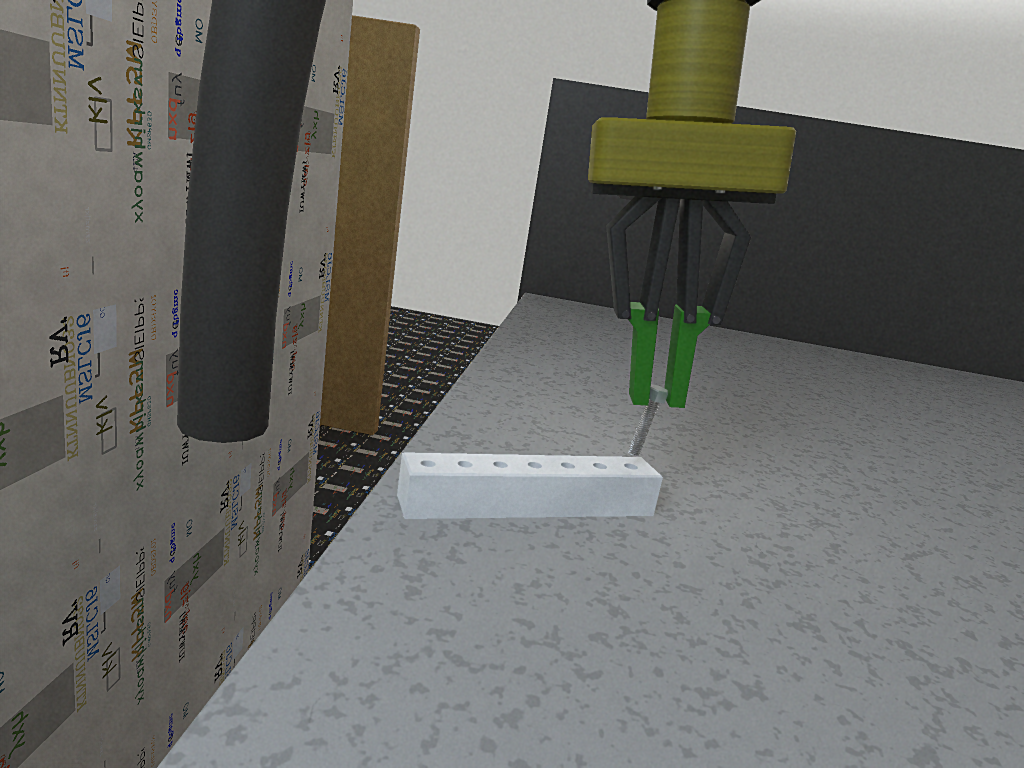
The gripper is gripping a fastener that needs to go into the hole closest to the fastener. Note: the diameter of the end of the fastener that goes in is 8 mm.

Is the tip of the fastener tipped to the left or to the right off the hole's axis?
left
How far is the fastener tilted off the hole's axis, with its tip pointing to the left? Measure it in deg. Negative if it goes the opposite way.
8
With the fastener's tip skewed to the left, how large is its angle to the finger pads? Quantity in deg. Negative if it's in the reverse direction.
14
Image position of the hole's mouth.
(631, 466)
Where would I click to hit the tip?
(633, 453)
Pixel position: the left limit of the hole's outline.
(624, 464)
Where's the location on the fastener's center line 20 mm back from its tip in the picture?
(644, 425)
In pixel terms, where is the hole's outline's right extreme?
(637, 468)
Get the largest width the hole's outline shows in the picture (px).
14 px
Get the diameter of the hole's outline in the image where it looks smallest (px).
5 px
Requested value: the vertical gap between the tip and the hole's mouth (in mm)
9.4 mm
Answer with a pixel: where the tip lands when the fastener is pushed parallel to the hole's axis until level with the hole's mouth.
(630, 466)
